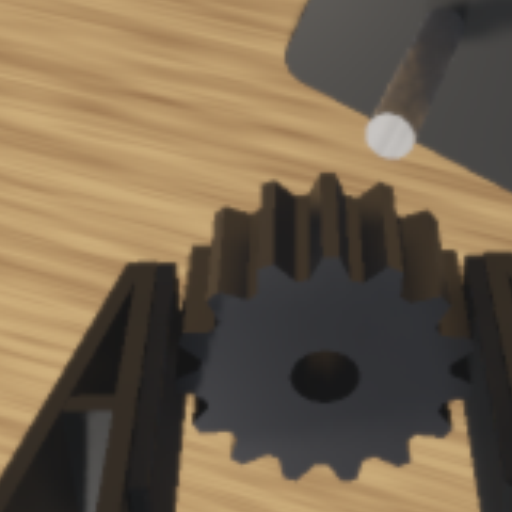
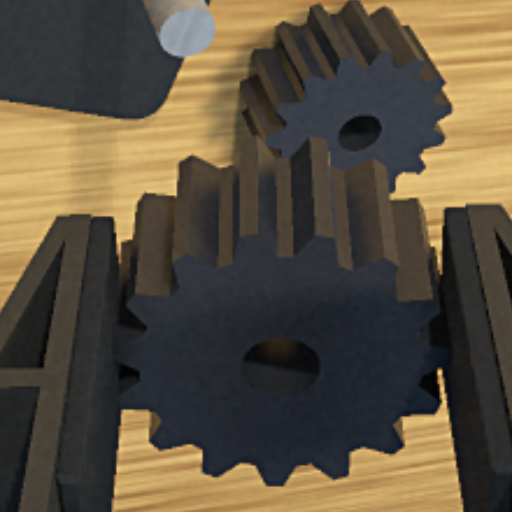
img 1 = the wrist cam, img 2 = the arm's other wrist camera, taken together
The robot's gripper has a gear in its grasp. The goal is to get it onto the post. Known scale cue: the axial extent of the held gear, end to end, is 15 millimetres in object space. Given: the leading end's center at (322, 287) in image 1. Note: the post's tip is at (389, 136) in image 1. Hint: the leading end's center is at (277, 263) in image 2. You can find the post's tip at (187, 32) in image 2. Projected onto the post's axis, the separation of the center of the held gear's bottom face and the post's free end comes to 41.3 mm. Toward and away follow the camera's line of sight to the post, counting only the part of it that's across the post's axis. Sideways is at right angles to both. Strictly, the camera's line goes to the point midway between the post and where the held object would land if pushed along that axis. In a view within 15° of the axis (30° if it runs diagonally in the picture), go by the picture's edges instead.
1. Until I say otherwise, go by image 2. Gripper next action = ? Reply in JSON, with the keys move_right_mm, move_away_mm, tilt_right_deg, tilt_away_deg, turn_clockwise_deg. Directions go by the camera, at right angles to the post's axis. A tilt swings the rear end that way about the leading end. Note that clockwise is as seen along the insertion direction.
{"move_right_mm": 1.1, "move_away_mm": -0.3, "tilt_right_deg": 14, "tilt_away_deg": 10, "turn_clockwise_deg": 0}
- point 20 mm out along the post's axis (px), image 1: (357, 203)
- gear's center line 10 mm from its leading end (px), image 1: (324, 343)
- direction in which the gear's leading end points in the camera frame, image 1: [0.00, -0.55, 0.84]
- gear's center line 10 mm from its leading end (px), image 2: (279, 329)
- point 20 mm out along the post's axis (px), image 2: (231, 131)
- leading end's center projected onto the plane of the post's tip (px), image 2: (180, 38)
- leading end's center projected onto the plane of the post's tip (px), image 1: (396, 133)
